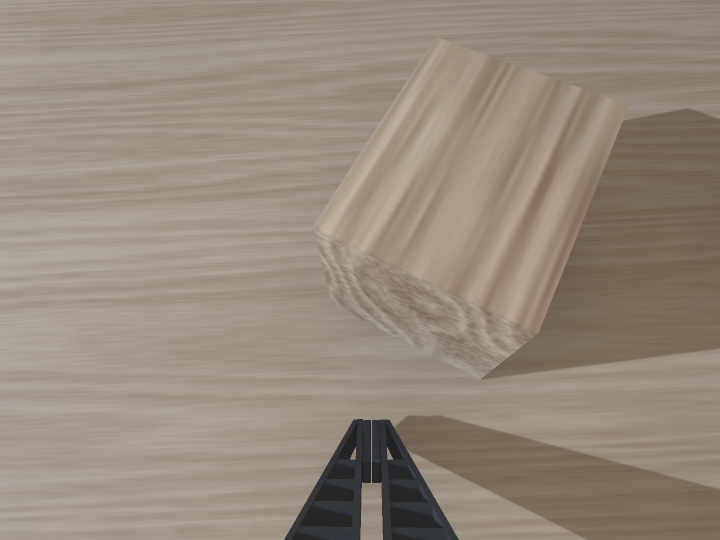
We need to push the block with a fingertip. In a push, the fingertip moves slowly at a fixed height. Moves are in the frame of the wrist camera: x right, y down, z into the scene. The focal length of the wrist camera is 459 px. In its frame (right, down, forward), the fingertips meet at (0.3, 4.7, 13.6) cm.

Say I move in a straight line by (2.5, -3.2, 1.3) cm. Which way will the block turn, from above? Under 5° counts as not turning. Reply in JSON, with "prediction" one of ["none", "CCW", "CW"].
{"prediction": "CCW"}
